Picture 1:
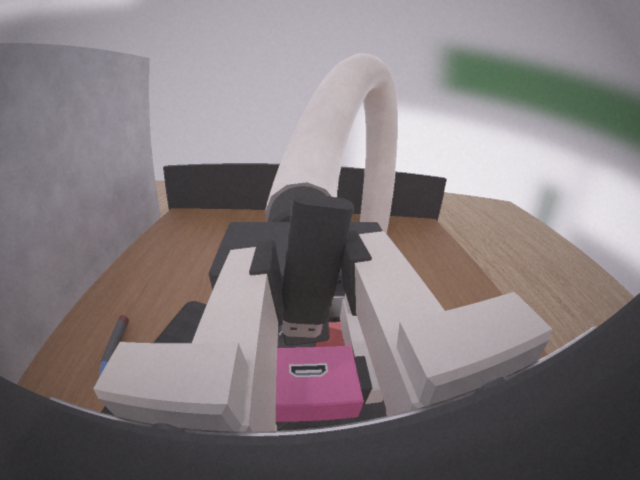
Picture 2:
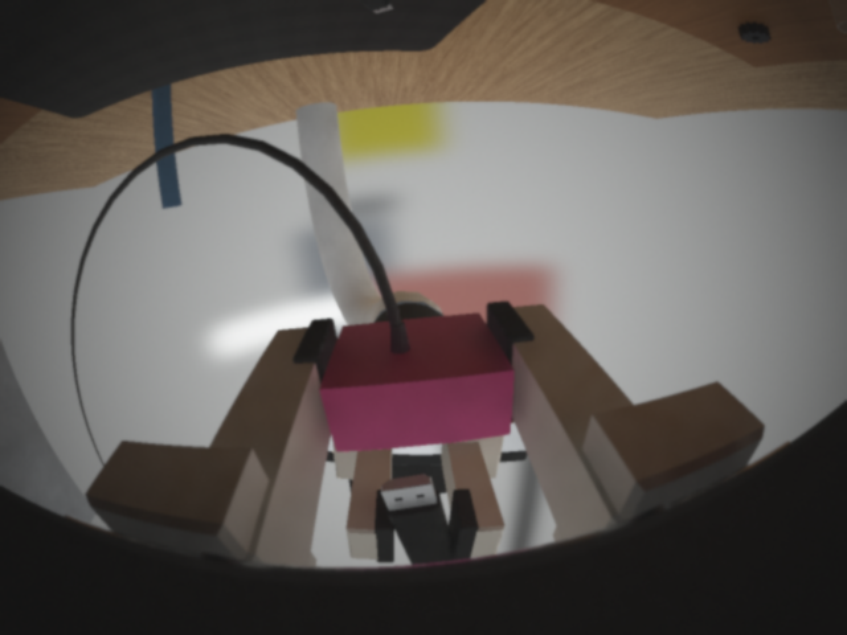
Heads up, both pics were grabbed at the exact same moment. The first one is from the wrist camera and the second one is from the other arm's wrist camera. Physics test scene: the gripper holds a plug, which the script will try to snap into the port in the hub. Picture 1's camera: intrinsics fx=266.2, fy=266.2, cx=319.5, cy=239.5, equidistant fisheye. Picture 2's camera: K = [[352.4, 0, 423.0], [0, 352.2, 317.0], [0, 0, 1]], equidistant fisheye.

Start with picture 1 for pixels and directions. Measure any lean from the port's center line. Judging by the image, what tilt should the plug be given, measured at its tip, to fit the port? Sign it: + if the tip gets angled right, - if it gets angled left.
7°
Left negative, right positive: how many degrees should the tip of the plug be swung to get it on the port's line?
7°
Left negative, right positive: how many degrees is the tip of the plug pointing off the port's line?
-7°
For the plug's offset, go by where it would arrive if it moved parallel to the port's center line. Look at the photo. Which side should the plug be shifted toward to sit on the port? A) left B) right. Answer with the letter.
B
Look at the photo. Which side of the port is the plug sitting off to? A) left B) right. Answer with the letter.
A
